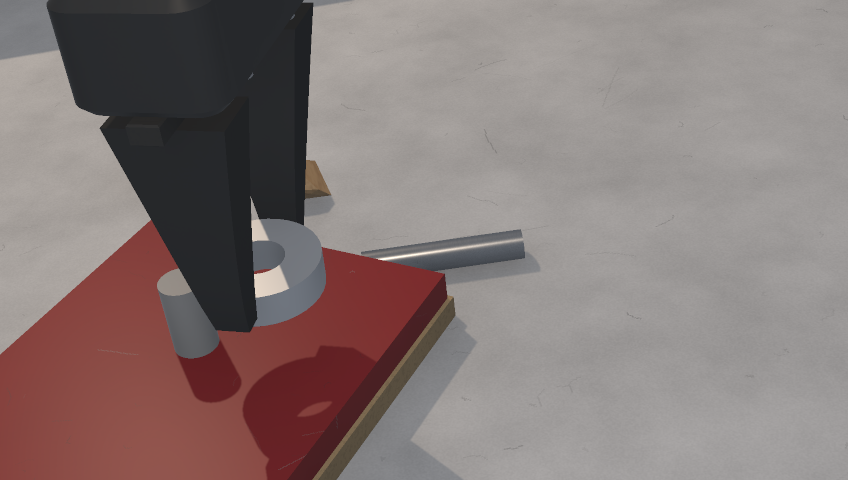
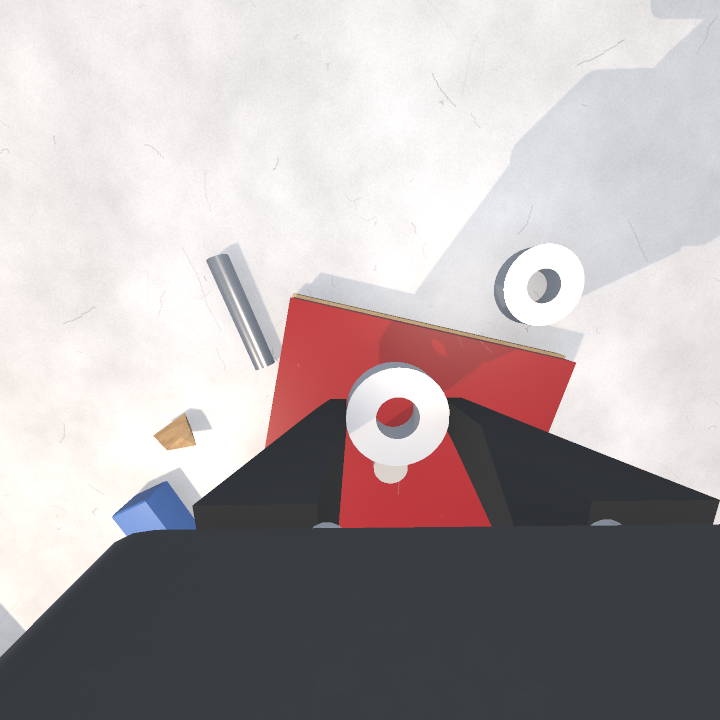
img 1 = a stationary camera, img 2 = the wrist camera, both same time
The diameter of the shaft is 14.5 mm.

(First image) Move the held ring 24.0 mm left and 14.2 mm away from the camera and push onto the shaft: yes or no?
No. Swing the held ring's back end 3° away from the camera, pivoting on its leading end. Then make that move, and guide it straight on.
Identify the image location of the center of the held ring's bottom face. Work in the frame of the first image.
(263, 285)
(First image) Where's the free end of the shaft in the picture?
(180, 281)
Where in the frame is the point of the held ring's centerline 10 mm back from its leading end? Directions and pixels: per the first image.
(258, 259)
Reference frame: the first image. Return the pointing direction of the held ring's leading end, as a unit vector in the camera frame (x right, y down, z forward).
[0.07, 0.79, 0.60]
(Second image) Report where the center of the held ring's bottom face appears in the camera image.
(393, 408)
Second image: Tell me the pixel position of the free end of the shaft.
(390, 468)
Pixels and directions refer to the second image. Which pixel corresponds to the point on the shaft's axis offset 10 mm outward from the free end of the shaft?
(393, 483)
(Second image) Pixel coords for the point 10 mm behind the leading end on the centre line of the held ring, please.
(397, 417)
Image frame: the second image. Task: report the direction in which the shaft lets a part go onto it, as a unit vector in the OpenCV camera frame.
[0.01, -0.22, 0.98]
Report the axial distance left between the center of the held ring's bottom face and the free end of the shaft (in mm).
1.1 mm
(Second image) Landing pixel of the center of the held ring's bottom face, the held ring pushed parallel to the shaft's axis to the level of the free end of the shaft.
(393, 407)
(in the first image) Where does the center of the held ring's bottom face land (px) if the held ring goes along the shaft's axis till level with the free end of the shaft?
(264, 288)
